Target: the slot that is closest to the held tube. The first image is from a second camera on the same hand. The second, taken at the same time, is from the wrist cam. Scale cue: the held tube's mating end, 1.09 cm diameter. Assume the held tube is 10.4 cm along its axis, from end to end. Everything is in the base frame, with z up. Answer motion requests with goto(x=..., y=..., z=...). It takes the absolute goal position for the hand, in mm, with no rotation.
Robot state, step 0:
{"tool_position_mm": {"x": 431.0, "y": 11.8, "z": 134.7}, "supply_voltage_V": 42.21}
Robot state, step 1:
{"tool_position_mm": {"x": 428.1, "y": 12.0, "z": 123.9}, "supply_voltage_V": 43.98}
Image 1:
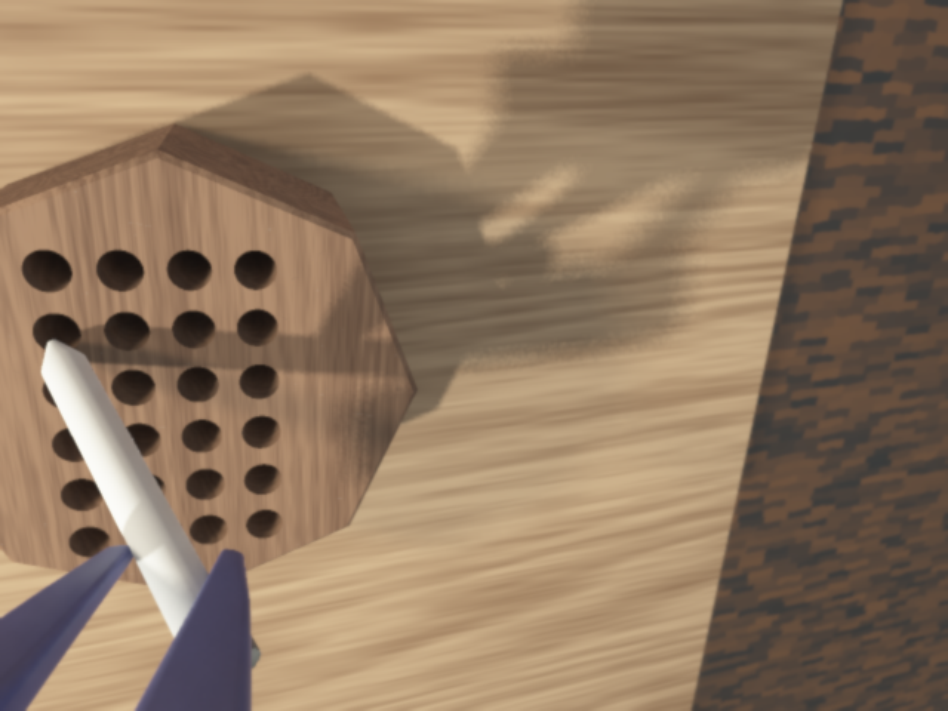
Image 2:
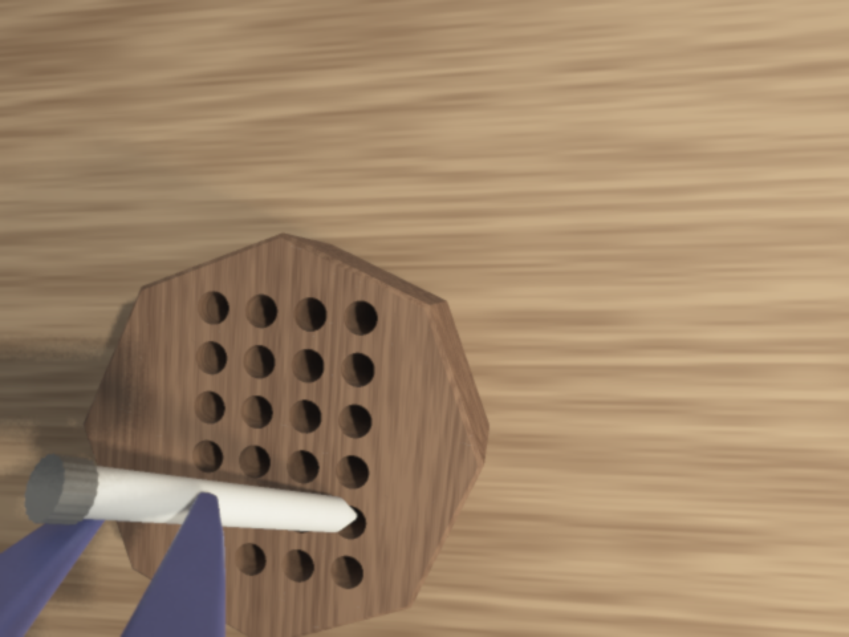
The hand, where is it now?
{"x": 428.1, "y": 12.0, "z": 123.9}

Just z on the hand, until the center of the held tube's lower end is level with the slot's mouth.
goto(x=428.1, y=12.0, z=123.0)
